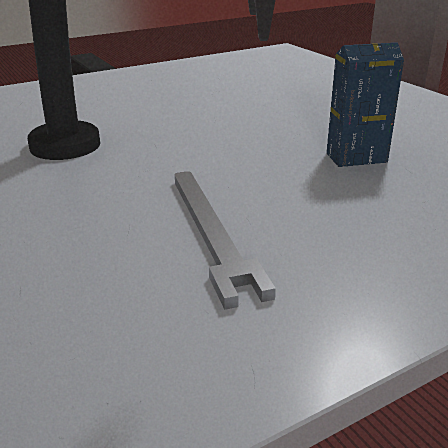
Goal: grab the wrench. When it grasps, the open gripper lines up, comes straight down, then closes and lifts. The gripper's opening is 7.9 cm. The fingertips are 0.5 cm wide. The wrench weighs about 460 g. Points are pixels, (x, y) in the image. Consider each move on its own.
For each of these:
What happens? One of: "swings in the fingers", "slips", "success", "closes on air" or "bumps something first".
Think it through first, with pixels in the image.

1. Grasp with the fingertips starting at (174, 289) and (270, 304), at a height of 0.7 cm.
Way in: clear.
The fingers overlap it by 0.4 cm from their tips.
Width at the pads: 1.5 cm
Once gripped, the pads press on it about 15° from head-on.
Weight: about 460 g
Center of mass: (213, 232), 10.3 cm horizontally from the middle of where it's gripped
That's more twist than the pads can resist.
Answer: swings in the fingers

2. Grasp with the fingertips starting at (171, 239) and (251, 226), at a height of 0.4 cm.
Way in: clear.
The fingers overlap it by 0.7 cm from their tips.
Width at the pads: 1.9 cm
Once gripped, the pads press on it head-on.
Weight: about 460 g
Center of mass: (213, 232), 0.2 cm horizontally from the middle of where it's gripped
The pads can hold that.
Answer: success
